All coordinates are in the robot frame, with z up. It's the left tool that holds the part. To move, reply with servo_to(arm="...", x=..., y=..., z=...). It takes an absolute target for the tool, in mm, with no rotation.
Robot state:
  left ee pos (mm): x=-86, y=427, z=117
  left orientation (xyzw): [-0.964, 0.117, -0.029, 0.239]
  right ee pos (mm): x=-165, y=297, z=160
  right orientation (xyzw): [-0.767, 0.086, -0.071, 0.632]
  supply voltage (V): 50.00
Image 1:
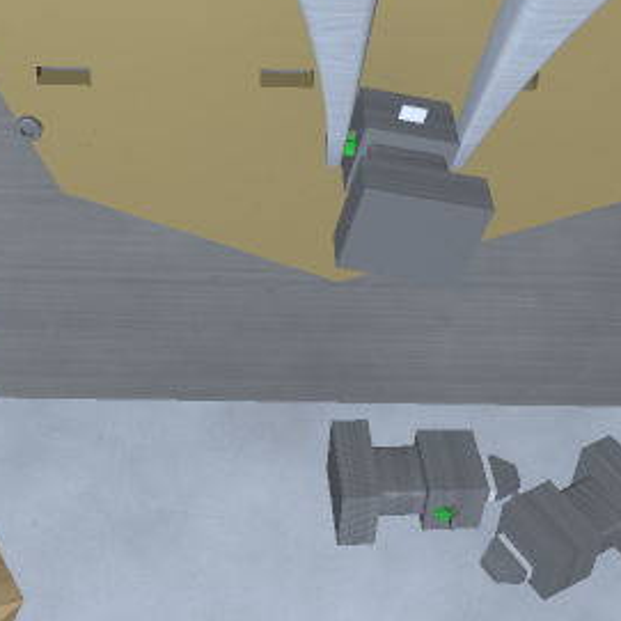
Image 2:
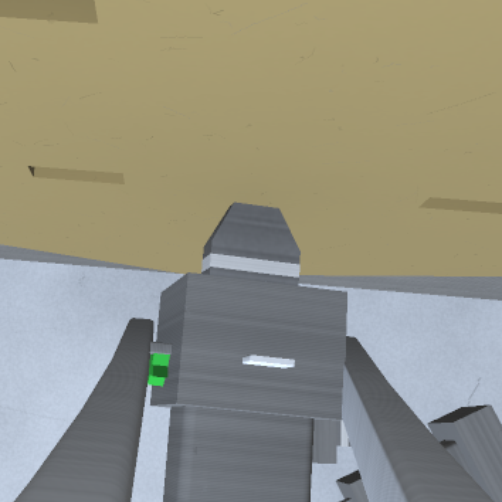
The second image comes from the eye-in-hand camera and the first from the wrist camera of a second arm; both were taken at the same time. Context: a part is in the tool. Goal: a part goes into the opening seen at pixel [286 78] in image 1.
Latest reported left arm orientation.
[-0.964, 0.117, -0.029, 0.239]
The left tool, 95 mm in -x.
servo_to(arm="left", x=-181, y=427, z=117)
